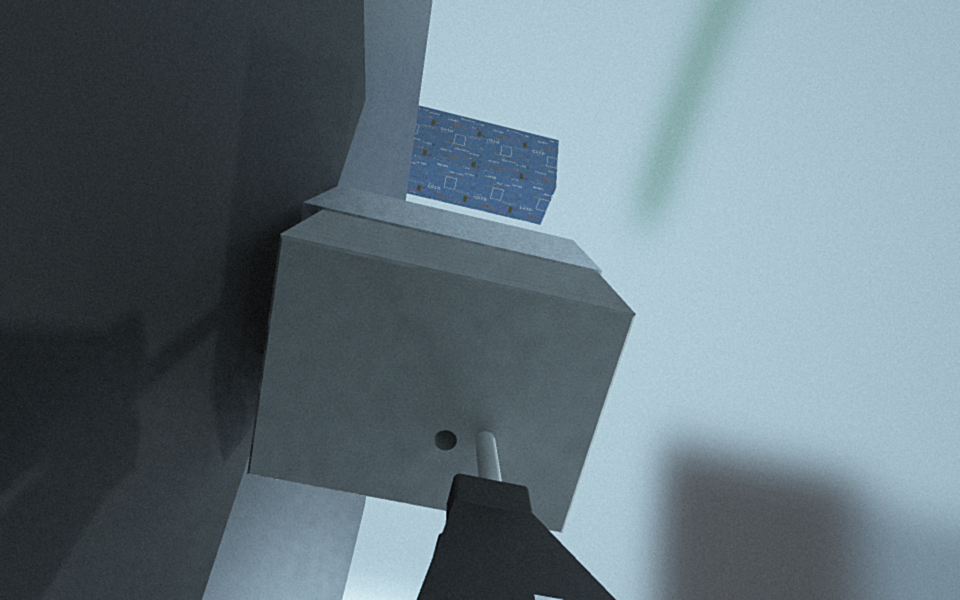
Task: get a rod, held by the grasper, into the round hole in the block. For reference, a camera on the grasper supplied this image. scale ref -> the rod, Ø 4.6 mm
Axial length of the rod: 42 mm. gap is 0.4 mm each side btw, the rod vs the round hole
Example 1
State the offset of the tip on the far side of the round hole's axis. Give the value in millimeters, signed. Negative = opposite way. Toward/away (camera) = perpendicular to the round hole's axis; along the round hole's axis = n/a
-1.6
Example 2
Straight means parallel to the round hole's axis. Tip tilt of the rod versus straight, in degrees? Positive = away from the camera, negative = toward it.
-4°
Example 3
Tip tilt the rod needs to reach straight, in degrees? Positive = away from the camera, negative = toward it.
+4°
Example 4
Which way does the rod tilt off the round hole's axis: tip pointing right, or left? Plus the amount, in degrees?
Left, 3°
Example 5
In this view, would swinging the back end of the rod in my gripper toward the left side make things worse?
No
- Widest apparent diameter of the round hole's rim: 23 px
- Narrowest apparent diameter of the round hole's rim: 20 px
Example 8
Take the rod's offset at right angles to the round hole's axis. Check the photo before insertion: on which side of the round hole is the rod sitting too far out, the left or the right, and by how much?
The right, 9.0 mm
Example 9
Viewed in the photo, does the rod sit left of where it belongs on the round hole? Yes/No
No
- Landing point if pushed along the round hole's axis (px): (484, 434)
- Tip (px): (484, 440)
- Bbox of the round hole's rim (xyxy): [433, 430, 456, 450]
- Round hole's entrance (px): (445, 440)
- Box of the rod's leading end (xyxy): [474, 431, 494, 448]
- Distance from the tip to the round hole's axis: 9.1 mm
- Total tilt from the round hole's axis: 4°
